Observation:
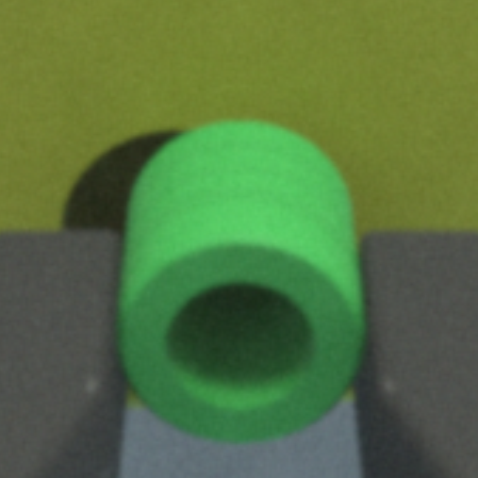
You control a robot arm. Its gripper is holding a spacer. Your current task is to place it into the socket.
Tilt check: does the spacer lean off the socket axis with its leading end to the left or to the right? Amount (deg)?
Right, 3°
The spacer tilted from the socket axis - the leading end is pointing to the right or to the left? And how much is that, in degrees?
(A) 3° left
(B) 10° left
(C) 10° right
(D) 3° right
D
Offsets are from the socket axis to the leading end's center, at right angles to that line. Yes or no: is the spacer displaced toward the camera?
Yes
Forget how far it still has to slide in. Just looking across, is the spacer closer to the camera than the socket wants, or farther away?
closer
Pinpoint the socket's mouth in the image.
(176, 235)
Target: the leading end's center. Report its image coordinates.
(240, 223)
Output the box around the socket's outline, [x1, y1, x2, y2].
[60, 130, 290, 332]
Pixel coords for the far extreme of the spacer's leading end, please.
(246, 318)
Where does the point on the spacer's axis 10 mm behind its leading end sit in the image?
(240, 302)
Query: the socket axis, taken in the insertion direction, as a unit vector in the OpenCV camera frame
[-0.05, -0.55, 0.83]
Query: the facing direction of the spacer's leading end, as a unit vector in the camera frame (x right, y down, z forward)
[0.00, -0.55, 0.83]
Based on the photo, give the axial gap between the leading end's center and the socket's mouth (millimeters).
0.5 mm
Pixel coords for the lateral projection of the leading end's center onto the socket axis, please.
(176, 238)
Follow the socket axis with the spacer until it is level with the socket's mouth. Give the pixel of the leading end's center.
(239, 219)
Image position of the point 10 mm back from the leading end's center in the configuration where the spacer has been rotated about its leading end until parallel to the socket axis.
(249, 301)
